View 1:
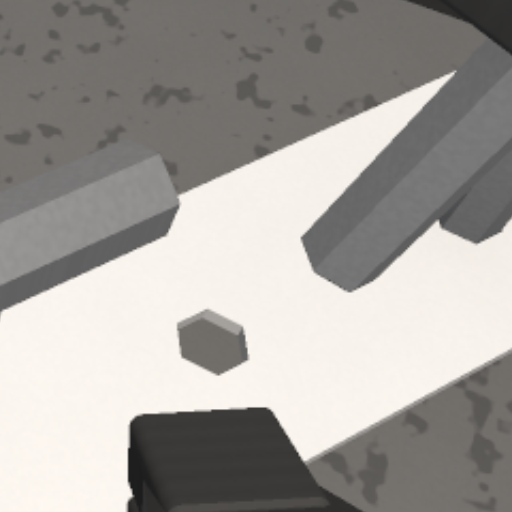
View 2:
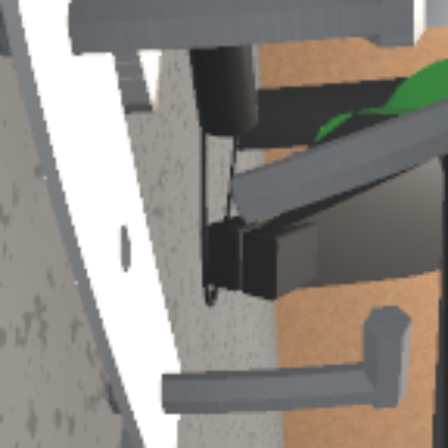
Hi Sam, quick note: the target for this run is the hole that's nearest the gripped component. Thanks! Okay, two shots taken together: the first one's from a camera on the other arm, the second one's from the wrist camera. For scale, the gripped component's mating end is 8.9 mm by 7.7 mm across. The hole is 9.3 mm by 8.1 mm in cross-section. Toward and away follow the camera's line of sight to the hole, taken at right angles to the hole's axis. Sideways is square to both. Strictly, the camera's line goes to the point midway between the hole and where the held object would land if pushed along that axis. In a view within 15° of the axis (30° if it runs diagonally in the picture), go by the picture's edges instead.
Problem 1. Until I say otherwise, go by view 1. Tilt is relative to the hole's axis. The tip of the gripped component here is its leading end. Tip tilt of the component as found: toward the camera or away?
As found, the tip is tilted 14° toward the camera.
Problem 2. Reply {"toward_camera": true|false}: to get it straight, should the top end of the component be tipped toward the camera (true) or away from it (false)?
{"toward_camera": true}
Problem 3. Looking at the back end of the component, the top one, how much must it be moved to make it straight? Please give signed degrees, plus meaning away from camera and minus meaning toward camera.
-14°
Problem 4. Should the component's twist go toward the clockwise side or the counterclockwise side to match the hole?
clockwise
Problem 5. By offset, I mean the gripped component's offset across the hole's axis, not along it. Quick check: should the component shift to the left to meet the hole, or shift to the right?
It should shift to the left.
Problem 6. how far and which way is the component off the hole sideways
7 mm right
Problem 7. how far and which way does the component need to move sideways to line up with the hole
7 mm left
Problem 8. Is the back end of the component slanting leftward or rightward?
It slants rightward.
